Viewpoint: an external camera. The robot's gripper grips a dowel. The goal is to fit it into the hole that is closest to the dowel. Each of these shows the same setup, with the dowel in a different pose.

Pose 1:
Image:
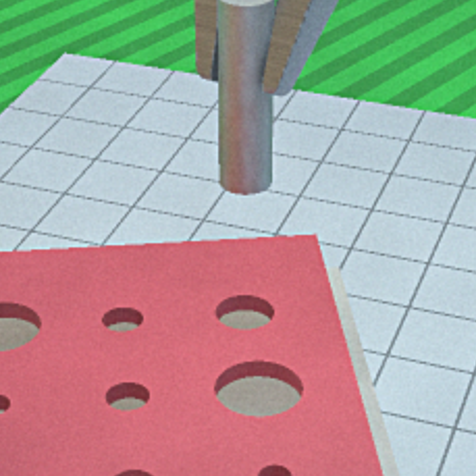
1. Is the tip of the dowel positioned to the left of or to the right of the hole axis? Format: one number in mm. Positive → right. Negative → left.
0.0
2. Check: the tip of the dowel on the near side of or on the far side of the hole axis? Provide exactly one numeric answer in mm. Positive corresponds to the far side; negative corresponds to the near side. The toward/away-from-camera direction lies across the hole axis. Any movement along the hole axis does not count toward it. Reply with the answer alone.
0.0
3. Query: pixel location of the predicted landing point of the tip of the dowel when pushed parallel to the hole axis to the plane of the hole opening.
(244,311)
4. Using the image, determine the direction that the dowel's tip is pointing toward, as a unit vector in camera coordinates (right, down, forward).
[0.01, 0.81, 0.58]

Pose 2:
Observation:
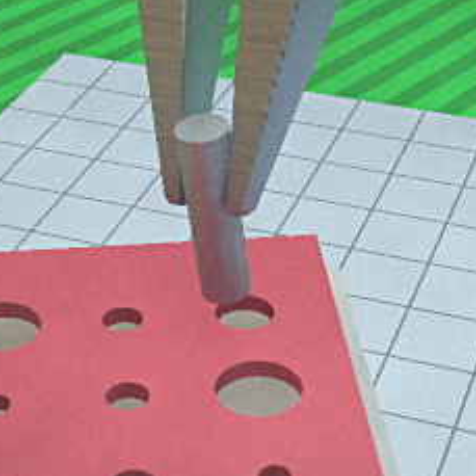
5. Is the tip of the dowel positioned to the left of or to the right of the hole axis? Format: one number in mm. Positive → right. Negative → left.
-3.8
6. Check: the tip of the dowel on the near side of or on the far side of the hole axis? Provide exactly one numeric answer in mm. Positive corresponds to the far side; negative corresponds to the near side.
-1.0
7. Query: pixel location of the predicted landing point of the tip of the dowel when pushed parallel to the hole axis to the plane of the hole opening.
(226,314)
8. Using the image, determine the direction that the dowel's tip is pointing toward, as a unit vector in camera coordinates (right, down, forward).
[0.12, 0.77, 0.62]

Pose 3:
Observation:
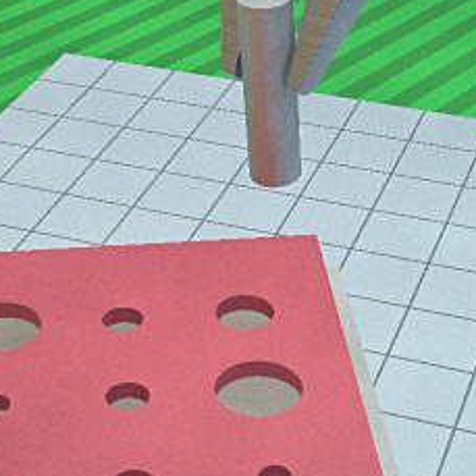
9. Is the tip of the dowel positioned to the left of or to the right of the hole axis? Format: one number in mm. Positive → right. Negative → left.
5.9
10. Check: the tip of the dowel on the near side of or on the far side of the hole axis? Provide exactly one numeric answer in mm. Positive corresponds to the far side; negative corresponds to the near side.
6.1
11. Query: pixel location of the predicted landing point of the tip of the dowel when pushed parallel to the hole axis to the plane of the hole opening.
(273,295)
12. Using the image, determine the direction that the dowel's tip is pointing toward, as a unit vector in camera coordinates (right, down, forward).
[0.08, 0.78, 0.62]
